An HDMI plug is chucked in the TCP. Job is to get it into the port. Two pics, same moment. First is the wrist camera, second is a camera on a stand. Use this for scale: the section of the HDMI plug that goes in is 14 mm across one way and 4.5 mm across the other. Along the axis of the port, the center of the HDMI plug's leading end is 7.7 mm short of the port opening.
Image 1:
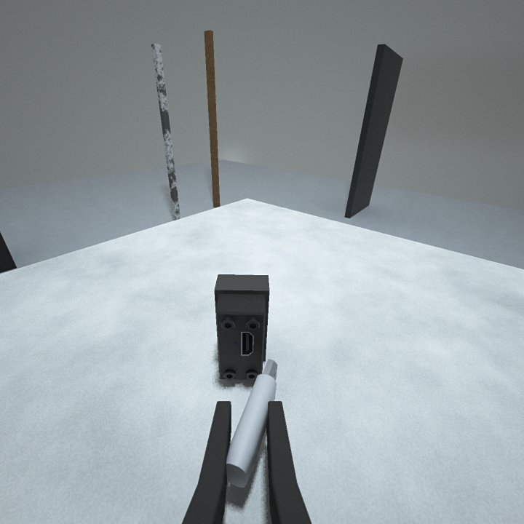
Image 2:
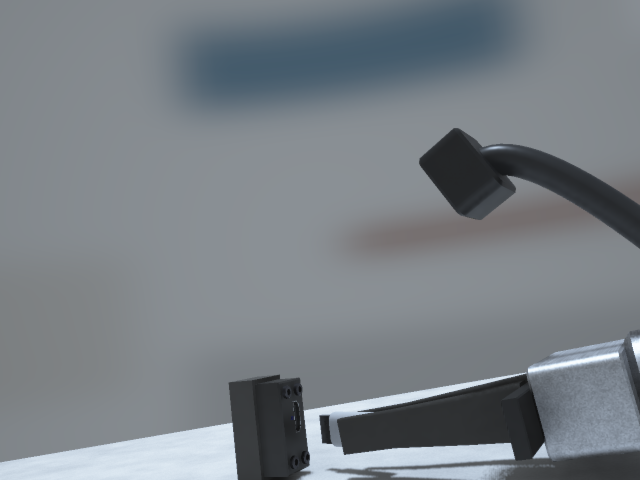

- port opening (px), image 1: (247, 343)
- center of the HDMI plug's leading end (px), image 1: (272, 370)
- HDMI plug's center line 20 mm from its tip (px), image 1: (258, 410)
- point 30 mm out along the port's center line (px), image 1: (245, 405)
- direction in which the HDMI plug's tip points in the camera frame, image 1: [0.31, -0.45, 0.84]
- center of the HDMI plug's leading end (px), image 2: (323, 428)
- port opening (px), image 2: (297, 416)
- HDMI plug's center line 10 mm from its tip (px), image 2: (337, 429)
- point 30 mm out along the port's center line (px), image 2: (350, 413)
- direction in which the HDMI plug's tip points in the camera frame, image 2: [-0.67, 0.18, 0.72]
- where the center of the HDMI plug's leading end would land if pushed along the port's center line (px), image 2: (310, 429)
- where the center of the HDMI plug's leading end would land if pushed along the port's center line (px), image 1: (271, 356)
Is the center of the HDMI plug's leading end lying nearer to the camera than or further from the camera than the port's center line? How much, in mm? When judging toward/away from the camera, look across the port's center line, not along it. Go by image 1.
9.0 mm further
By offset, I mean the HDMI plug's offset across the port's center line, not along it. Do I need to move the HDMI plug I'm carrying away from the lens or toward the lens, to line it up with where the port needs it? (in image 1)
I need to move it toward the lens.
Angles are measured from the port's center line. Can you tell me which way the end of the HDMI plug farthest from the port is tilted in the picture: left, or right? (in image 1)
Left
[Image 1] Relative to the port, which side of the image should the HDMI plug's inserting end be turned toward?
Left
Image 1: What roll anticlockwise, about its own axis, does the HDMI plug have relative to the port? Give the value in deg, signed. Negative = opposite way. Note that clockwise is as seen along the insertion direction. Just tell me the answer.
0.0
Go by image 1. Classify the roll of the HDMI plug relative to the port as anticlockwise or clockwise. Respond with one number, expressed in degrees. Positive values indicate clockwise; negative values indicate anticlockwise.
0.0
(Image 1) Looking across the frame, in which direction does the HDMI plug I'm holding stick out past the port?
To the right.
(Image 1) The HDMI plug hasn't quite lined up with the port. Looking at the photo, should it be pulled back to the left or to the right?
It should be pulled back to the left.
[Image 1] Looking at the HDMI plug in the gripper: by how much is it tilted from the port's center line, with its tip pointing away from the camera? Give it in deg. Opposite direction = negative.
+0.4
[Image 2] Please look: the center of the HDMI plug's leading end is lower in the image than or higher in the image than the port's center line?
lower
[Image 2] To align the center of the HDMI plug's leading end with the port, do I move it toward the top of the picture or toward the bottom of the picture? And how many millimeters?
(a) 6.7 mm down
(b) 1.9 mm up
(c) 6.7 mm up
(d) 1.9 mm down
c
